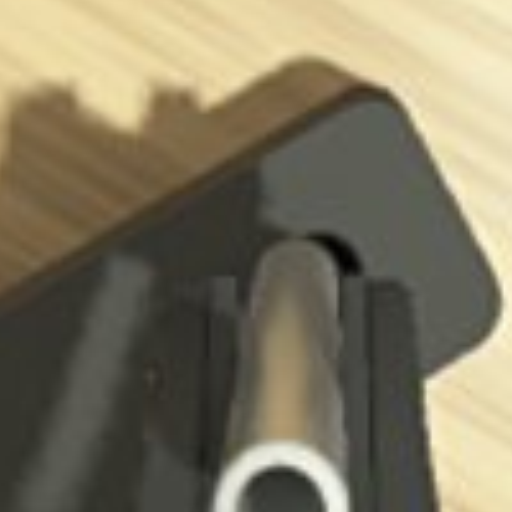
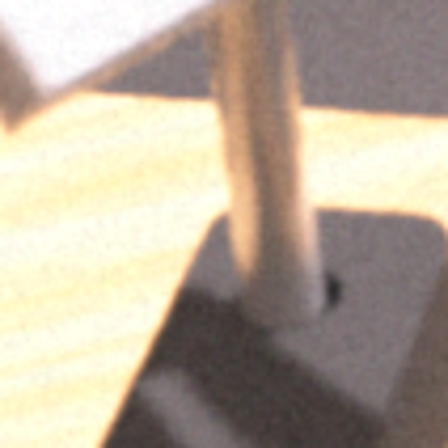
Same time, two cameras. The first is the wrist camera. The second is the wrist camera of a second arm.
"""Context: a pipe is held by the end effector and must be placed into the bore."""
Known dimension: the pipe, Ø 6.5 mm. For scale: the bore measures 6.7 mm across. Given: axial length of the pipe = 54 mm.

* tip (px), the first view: (296, 281)
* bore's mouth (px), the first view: (321, 277)
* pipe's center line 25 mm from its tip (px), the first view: (290, 361)
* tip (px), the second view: (284, 303)
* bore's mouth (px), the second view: (299, 291)
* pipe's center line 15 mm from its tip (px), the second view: (263, 145)
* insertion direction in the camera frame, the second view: [0.03, 0.76, 0.65]
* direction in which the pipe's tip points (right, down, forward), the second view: [0.03, 0.76, 0.65]
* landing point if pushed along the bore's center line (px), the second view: (284, 304)
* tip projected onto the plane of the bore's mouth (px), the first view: (296, 281)

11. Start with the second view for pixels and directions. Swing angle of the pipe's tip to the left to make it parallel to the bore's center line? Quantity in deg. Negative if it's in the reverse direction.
0

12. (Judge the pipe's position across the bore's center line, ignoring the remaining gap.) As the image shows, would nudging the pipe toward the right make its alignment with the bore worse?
No

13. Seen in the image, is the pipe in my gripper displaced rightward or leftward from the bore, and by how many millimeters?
Leftward, 1.3 mm

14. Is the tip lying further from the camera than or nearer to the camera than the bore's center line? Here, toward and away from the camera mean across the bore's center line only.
nearer
